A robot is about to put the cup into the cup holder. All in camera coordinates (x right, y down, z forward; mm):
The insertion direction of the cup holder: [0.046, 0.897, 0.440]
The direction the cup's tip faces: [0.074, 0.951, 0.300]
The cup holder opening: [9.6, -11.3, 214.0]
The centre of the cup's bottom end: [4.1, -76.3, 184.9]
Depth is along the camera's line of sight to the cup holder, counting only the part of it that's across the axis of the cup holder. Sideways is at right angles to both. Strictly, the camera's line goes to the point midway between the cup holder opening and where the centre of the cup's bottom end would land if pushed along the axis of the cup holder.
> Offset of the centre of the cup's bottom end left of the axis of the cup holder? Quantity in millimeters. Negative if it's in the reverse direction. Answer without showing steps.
2
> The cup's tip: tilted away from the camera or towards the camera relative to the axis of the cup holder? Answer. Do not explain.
towards
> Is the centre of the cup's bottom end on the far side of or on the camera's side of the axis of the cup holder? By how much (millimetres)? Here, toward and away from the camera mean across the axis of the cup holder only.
far side, 2 mm
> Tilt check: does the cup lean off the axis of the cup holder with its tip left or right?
right
